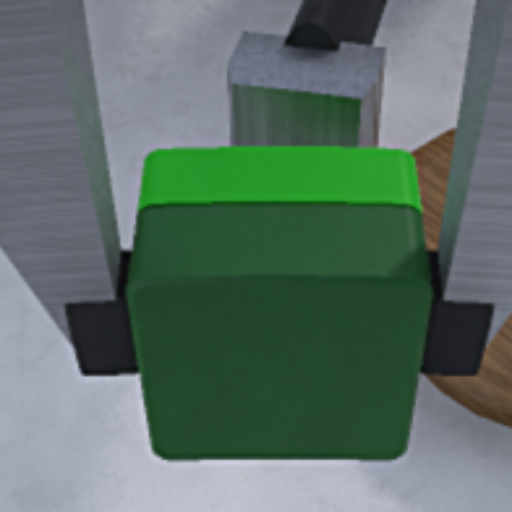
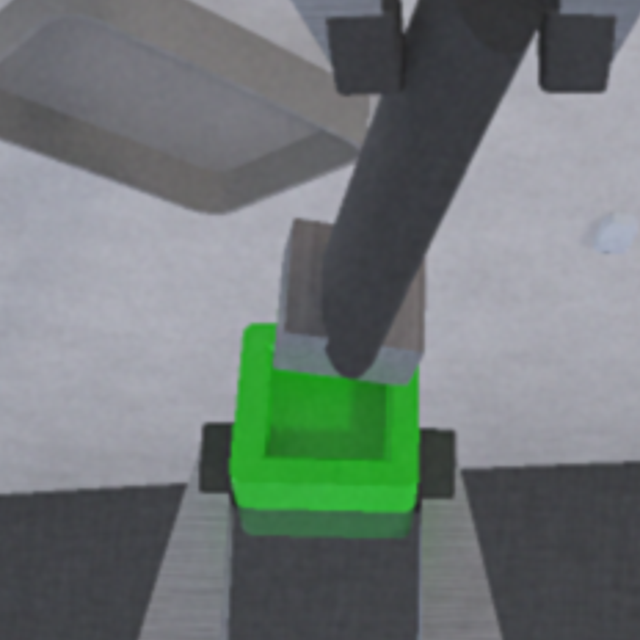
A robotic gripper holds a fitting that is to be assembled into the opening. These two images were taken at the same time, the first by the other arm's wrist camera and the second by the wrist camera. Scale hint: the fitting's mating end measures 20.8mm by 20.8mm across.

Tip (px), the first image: (295, 140)
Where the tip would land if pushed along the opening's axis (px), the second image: (340, 401)
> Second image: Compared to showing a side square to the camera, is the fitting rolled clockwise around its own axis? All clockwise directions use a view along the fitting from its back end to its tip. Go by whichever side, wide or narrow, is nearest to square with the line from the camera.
No
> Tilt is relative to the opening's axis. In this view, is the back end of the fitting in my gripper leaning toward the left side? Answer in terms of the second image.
No
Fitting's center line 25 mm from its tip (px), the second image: (377, 235)
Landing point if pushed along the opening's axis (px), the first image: (297, 245)
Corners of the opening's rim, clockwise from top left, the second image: (271, 348), (388, 352), (386, 456), (263, 453)
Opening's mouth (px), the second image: (327, 401)
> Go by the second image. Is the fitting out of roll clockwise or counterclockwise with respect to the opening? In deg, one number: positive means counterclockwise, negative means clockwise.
0
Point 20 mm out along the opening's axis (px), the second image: (325, 340)
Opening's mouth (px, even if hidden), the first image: (279, 244)
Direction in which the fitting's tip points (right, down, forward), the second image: [-0.31, 0.36, 0.88]
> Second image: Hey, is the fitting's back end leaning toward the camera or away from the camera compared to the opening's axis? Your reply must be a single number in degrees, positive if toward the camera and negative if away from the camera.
+1
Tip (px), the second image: (340, 327)
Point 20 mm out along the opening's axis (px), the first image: (279, 154)
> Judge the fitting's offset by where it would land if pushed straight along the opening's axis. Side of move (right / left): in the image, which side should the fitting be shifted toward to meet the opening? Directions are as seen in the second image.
Left
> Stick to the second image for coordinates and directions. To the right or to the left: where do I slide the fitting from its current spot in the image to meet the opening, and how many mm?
To the left, 2.3 mm
